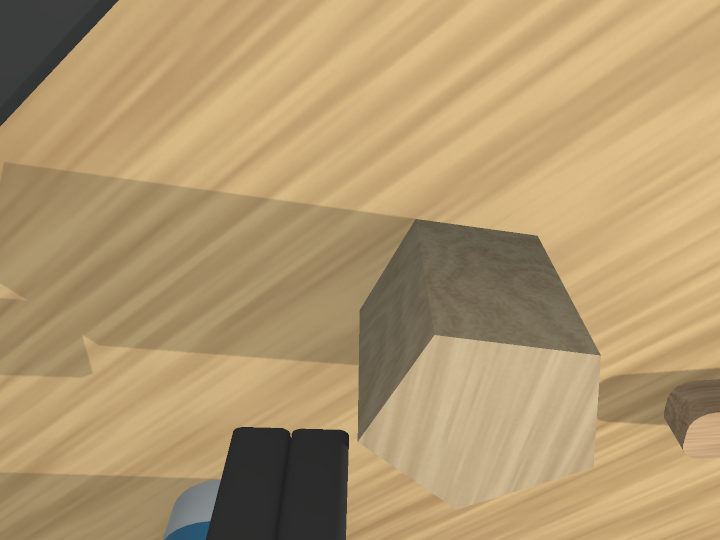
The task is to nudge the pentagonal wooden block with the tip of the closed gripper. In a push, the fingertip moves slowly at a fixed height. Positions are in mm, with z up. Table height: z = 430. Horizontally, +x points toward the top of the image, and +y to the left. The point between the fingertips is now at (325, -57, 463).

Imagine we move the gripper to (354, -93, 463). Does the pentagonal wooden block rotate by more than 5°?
Yes.
